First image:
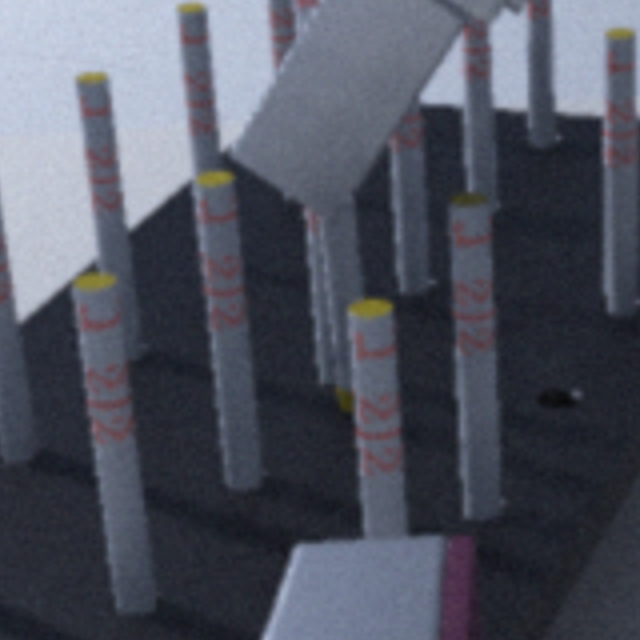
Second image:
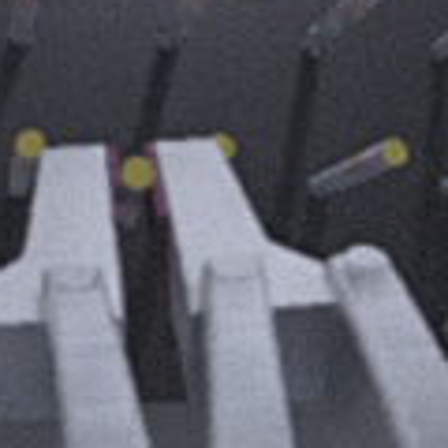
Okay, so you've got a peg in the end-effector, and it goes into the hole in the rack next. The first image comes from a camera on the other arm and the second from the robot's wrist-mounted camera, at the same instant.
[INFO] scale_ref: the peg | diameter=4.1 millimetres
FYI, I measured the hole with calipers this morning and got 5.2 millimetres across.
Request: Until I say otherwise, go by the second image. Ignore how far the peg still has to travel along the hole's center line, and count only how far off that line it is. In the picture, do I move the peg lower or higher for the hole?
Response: Move it lower in the picture.
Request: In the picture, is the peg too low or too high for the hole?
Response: It's too high in the picture.
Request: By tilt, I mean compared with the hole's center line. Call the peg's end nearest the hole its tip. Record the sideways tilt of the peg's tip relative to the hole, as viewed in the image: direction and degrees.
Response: Right, 6°
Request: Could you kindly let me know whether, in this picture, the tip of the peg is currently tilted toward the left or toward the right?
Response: The tip is tilted toward the right.
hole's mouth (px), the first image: (558, 398)
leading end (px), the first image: (357, 403)
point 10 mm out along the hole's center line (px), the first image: (556, 322)
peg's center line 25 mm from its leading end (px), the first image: (336, 218)
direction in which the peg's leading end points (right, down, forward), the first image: [0.06, 0.80, 0.60]
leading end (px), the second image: (123, 218)
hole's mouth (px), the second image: (176, 339)
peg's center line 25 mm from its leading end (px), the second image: (128, 202)
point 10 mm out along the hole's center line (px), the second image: (187, 339)
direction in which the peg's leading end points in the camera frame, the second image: [0.05, 0.14, 0.99]
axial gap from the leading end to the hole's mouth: 0.0014 m
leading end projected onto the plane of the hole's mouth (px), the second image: (122, 219)
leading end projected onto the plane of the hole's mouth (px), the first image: (358, 414)
